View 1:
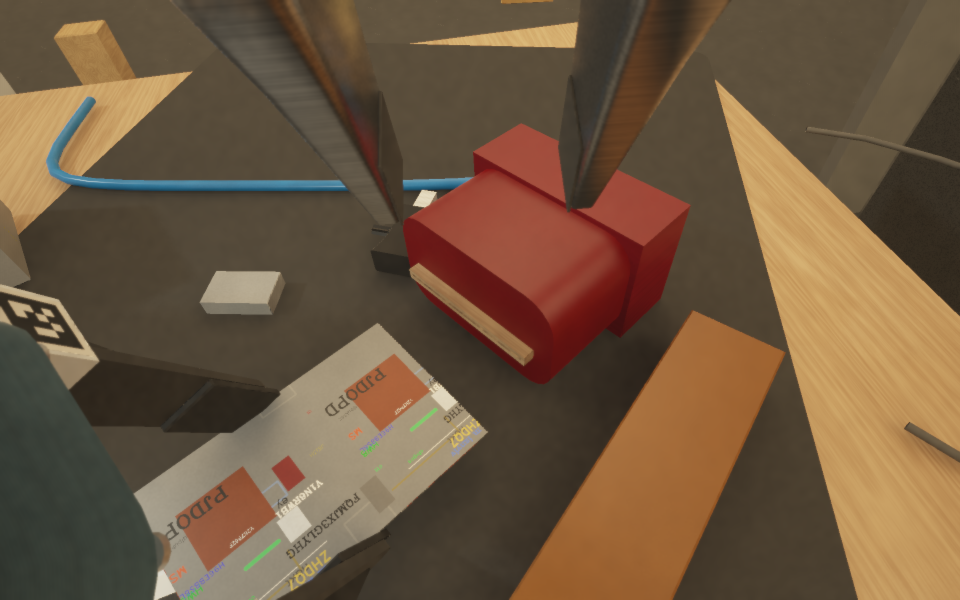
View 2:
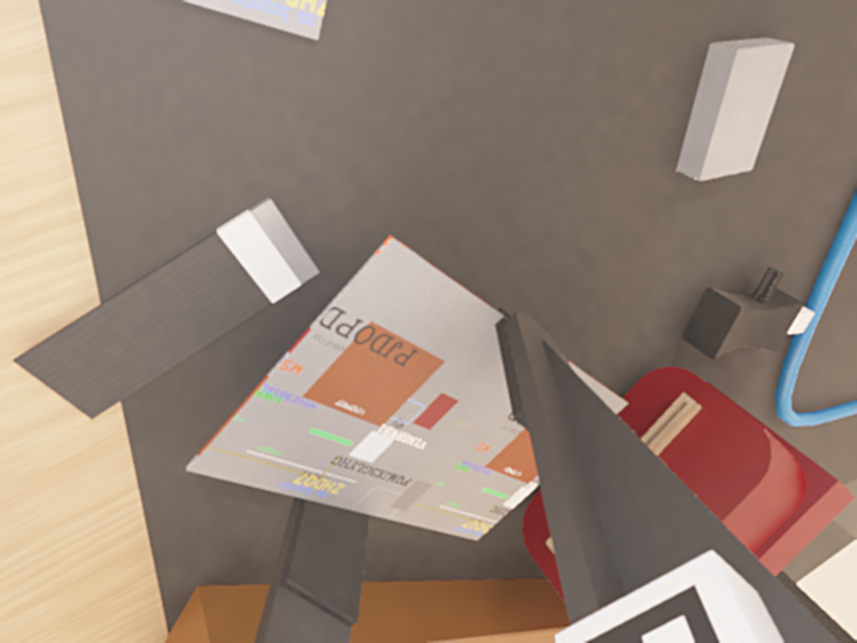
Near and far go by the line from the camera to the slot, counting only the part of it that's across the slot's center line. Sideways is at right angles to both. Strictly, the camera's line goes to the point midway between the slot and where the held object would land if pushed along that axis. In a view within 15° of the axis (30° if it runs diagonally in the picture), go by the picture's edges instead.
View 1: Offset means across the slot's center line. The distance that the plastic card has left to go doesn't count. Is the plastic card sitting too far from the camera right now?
No
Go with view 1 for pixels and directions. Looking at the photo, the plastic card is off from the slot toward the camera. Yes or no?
Yes
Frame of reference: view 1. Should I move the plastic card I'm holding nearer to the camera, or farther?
I should move it farther.
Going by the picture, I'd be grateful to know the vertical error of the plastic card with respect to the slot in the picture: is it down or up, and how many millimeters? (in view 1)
Down, 8.9 mm
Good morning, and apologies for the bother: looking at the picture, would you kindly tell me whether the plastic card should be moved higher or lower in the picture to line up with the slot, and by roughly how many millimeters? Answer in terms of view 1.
Higher, by 8.9 mm
